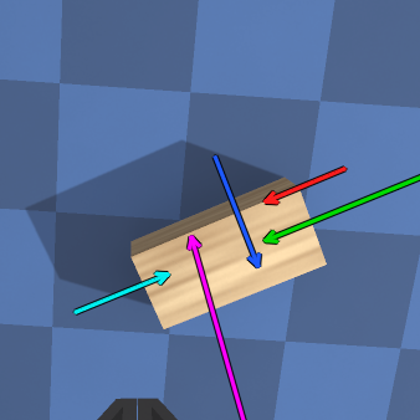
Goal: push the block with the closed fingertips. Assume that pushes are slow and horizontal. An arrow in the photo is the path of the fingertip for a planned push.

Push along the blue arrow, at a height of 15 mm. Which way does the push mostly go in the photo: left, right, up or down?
down

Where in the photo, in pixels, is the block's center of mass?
[224, 252]

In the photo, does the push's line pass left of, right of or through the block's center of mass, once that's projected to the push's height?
Right of it

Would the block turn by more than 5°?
Yes.
